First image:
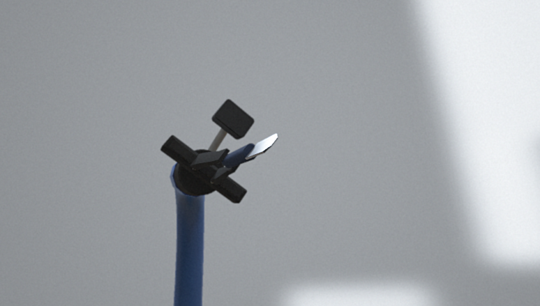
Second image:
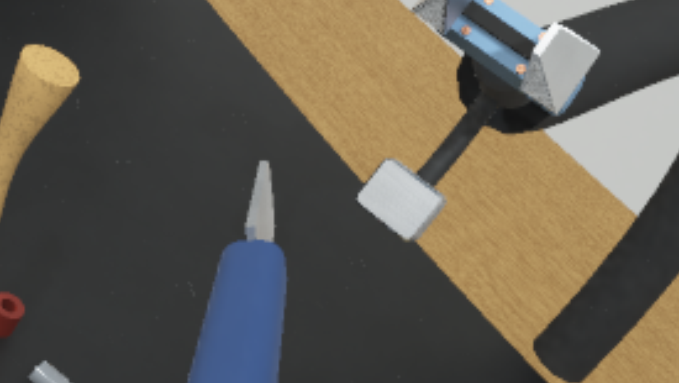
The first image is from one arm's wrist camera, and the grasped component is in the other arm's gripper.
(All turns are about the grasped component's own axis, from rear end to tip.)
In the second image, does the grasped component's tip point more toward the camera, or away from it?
Away
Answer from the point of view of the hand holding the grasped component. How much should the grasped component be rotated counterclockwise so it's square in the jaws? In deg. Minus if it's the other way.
-4
